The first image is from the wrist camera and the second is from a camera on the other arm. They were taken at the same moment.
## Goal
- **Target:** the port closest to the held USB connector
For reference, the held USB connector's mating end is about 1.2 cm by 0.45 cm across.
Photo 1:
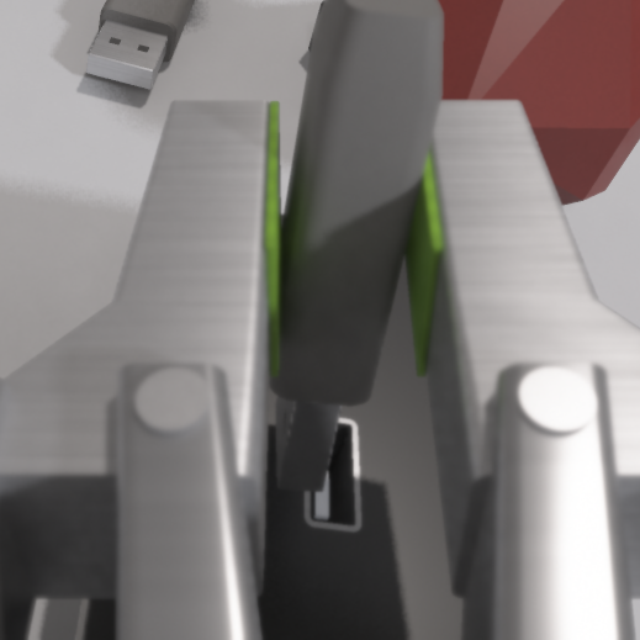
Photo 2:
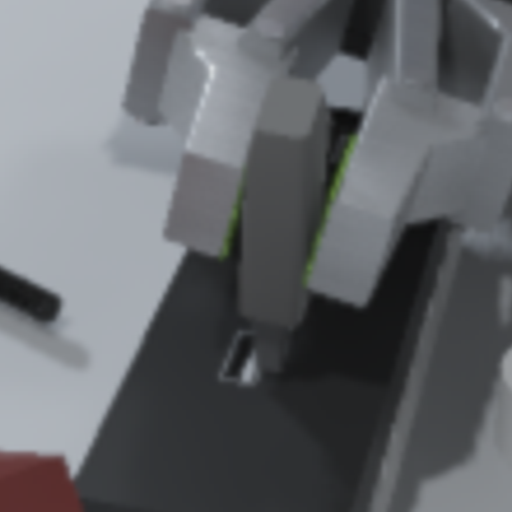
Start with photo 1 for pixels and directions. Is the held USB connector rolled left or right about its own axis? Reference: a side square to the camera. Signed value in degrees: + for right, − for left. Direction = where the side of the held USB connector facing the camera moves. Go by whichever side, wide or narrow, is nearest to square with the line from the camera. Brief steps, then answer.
Across its tip, its midline runs from x=275, y=445 to x=319, y=449
Square to the camera, that would run from x=276, y=443 to x=319, y=452
So it's rolled about 10° right
So: 10
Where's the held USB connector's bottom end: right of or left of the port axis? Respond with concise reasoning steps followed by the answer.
Tip at x=297, y=447, port at x=332, y=470
Gap along the axis ≈ 3.5 mm
Pushed straight in, it lands at x=290, y=466
Its miss has a component of 40.0 px left
Scale that way ≈ 9.7 px/mm
Offset = 40.0 / 9.7 = 4.1 mm
So: Left
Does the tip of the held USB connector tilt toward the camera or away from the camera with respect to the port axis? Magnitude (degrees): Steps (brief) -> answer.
If it were straight, the held USB connector would be seen about 36° from end-on
It's seen about 47° from end-on
Its back end leans 47 - 36 = 11° away from the camera, so its tip points toward the camera
So: Toward, 11 deg
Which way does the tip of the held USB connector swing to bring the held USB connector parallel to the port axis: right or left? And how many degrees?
Left, 8 deg
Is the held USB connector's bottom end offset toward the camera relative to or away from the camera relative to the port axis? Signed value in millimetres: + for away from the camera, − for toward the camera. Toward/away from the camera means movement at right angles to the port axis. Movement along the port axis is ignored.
-1.7
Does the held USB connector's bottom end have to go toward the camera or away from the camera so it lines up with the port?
Away
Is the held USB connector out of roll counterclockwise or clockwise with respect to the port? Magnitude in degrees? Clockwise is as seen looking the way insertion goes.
0 deg
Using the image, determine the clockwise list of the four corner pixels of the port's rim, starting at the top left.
x=310, y=418, x=352, y=424, x=355, y=527, x=310, y=521
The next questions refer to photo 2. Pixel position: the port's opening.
x=247, y=356
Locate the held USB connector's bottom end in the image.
x=276, y=341
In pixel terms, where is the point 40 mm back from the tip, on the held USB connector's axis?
x=286, y=153
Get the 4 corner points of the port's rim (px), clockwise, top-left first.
x=241, y=331, x=271, y=336, x=252, y=382, x=222, y=378
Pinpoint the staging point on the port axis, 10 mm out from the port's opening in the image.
x=247, y=303
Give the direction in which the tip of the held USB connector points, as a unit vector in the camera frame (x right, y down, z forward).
[-0.02, 0.71, 0.70]
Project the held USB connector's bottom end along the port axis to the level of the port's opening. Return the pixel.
x=275, y=360
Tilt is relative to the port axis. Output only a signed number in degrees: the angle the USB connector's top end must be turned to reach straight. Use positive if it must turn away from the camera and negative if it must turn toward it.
13
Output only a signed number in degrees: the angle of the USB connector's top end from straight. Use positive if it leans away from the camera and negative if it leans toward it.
-13
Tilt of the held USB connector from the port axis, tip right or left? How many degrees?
Left, 1 deg
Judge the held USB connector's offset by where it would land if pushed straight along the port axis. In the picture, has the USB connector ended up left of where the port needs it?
No
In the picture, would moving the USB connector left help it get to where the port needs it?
Yes
